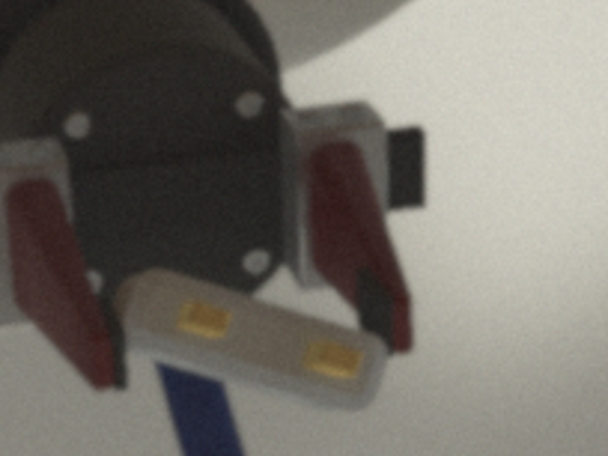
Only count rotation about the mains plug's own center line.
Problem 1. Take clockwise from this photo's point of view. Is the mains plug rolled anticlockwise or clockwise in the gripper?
clockwise

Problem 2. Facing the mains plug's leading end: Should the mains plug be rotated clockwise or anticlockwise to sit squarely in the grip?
anticlockwise

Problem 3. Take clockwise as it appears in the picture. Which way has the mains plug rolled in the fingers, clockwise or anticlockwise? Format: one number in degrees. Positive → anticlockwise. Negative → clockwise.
-24

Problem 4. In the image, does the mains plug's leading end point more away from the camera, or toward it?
toward

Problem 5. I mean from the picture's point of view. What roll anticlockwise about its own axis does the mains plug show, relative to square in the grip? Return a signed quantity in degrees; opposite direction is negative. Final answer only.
-24
